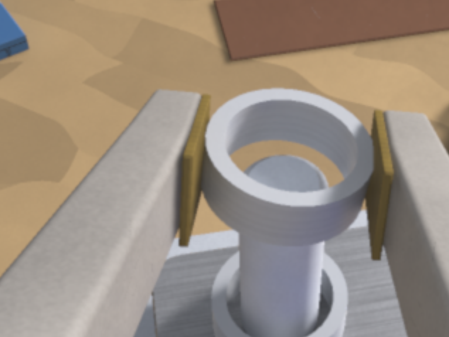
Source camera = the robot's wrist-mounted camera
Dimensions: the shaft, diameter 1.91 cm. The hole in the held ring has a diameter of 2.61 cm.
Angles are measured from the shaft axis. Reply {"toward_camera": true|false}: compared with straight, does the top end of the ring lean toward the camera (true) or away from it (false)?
{"toward_camera": false}

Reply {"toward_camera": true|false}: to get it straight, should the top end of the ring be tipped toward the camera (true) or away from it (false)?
{"toward_camera": true}

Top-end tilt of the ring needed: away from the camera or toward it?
The top end needs tilting 6° toward the camera.

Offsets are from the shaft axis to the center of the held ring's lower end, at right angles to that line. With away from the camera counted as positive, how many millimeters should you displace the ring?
3 mm

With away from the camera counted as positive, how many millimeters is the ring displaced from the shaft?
-3 mm

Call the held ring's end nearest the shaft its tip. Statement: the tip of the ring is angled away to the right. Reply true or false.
false
